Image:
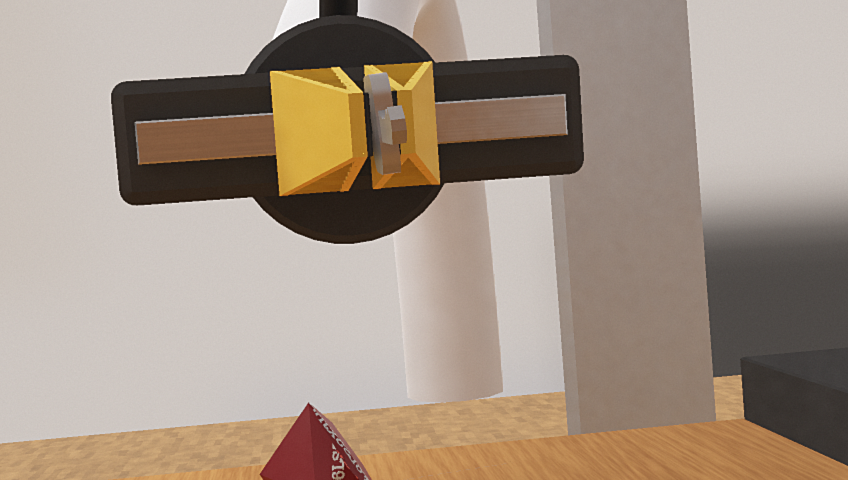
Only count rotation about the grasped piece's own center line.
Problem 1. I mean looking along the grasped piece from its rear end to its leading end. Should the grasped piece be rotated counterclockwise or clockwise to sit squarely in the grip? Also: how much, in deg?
counterclockwise, 4 degrees
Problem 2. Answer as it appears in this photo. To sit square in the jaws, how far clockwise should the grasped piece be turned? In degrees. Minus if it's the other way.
4
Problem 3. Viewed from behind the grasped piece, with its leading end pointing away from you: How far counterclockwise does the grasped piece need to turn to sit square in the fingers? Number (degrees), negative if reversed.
4
